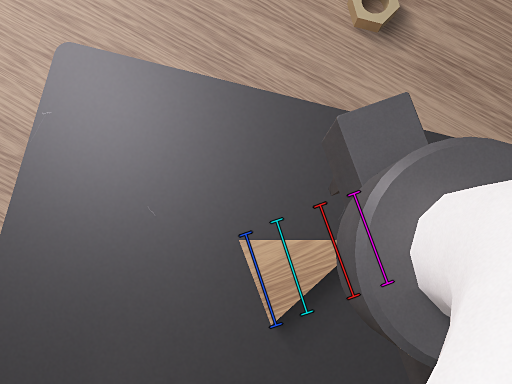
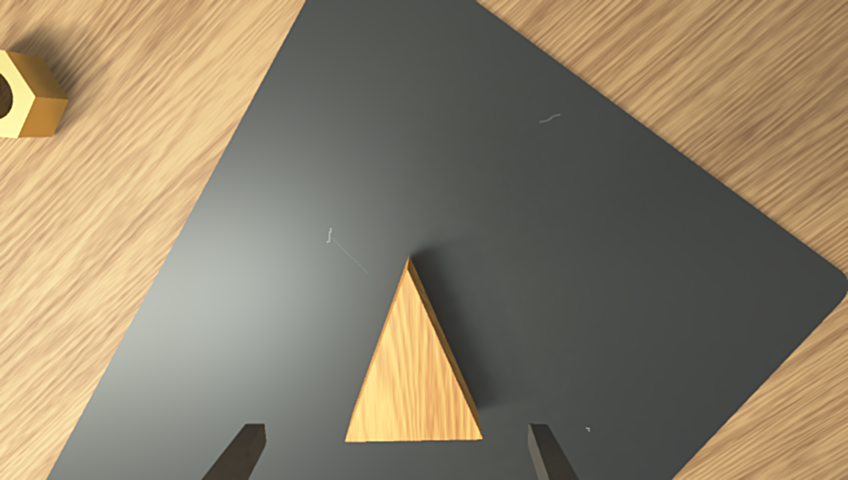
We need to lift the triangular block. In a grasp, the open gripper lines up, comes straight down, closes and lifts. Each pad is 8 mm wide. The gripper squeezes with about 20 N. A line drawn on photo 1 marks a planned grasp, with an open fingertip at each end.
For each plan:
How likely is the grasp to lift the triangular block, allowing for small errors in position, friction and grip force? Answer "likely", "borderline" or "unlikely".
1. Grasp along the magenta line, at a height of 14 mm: unlikely
